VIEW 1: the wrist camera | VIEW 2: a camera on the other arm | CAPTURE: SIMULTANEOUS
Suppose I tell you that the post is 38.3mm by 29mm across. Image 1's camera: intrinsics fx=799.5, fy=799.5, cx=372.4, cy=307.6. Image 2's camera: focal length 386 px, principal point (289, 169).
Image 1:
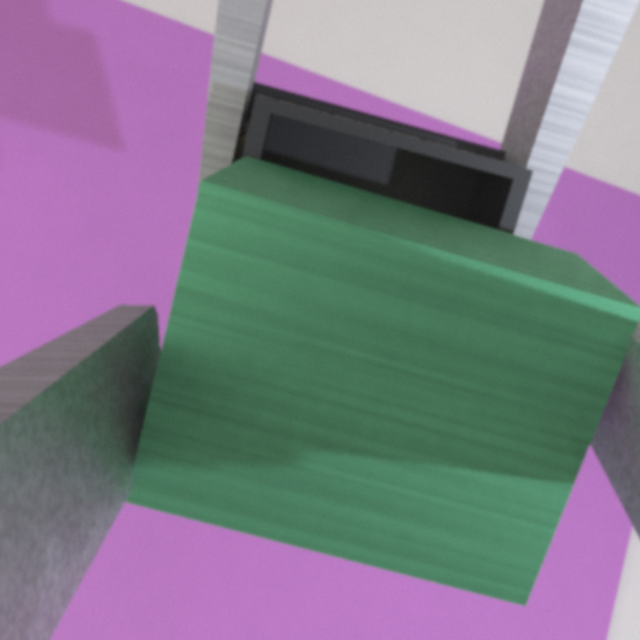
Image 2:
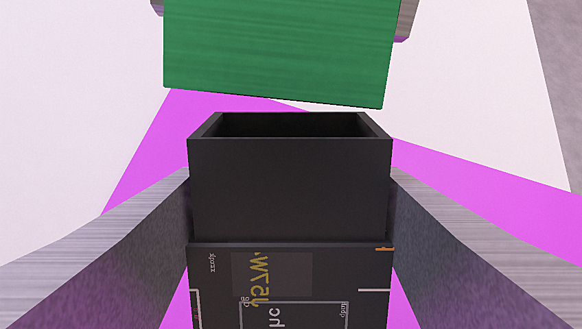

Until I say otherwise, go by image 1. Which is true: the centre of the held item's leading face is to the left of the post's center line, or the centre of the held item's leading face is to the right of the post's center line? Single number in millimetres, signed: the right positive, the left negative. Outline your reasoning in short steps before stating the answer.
Leading end at (375, 329), post at (370, 239)
Gap along the axis ≈ 5.5 mm
Pushed straight on, it lands at (371, 318)
Its miss has a component of 1.0 px to the right
Scale that way ≈ 7.23 px/mm
Offset = 1.0 / 7.23 = 0.1 mm
So: 0.1
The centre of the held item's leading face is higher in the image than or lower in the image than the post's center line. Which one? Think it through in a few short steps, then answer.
Leading end at (375, 329), post at (370, 239)
Gap along the axis ≈ 5.5 mm
Pushed straight on, it lands at (371, 318)
Its miss has a component of 79.7 px toward the bottom of the picture
Scale that way ≈ 7.09 px/mm
Offset = 79.7 / 7.09 = 11.2 mm
So: Lower
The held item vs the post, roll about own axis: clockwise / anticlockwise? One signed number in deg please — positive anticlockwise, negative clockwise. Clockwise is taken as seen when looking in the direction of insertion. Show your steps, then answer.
Across its leading end, its midline runs from (214, 284) to (531, 373)
Matched to the post, that would run from (214, 287) to (533, 370)
So it's rolled about 1° clockwise
So: -1
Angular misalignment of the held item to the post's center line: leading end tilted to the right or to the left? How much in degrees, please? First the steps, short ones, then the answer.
Leading end at (375, 329)
20 mm back along its center line: (375, 383)
If it were straight, that would be at (395, 381)
The difference has a component of 19.5 px to the left
At about 9.14 px/mm, that's 19.5 / 9.14 = 2.1 mm
Its rear end leans asin(2.1 / 20) = 6° that way, so its leading end points to the right
So: Right, 6°
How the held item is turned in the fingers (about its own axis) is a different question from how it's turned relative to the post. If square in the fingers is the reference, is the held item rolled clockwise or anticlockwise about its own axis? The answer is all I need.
Clockwise
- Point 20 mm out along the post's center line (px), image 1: (388, 269)
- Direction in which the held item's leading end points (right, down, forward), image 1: [0.01, -0.27, 0.96]
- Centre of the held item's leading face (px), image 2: (277, 91)
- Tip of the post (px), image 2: (289, 123)
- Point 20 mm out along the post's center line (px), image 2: (289, 26)
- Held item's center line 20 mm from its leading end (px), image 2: (285, 2)
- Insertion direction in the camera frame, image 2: [0.00, 0.95, 0.32]
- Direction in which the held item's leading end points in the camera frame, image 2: [-0.10, 0.96, 0.28]
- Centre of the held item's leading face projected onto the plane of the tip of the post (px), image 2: (277, 114)
